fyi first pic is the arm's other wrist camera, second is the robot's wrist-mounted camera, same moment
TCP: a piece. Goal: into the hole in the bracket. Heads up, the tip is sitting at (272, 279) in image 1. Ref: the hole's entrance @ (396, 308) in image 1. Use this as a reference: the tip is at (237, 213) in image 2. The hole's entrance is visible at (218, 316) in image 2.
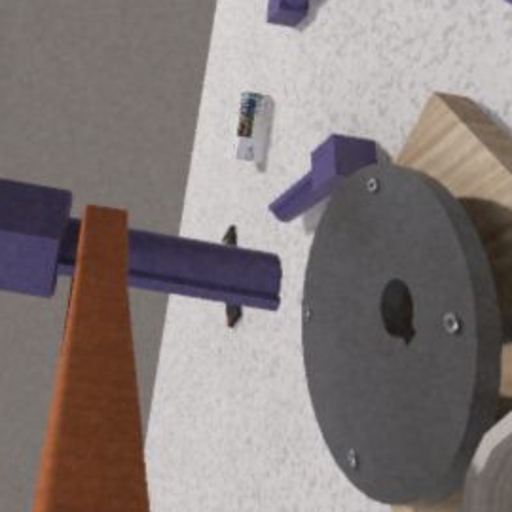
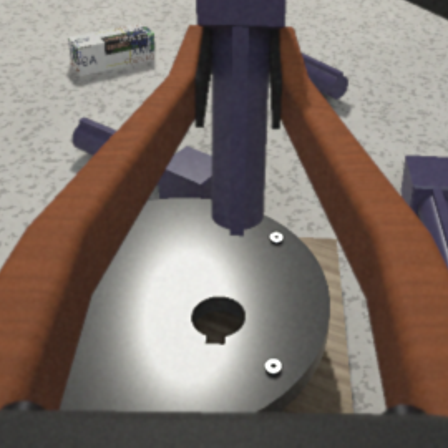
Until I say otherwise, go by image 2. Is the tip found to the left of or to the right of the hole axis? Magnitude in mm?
right, 5.6 mm
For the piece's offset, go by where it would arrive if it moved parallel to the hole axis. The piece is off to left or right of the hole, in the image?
Right
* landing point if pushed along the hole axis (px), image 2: (236, 320)
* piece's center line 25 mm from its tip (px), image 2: (239, 138)
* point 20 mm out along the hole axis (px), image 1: (333, 299)
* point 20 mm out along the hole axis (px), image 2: (218, 266)
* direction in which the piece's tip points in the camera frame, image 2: [-0.03, 0.92, 0.38]
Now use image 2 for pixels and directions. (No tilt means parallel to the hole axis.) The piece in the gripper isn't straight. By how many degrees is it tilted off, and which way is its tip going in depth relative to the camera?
1.8°, tip toward the camera
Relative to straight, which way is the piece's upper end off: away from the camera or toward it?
Its upper end is off away from the camera.
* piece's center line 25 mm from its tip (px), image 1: (188, 265)
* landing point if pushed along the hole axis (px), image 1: (406, 299)
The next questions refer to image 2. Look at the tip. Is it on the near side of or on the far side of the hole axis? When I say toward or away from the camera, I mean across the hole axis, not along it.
near side
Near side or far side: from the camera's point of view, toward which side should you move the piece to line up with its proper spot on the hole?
Far side
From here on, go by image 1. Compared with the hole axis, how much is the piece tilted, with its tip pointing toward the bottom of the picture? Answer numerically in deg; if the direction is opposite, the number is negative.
+1.4
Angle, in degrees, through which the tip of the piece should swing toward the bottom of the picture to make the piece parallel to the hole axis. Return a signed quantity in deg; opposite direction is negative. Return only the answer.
-1.4
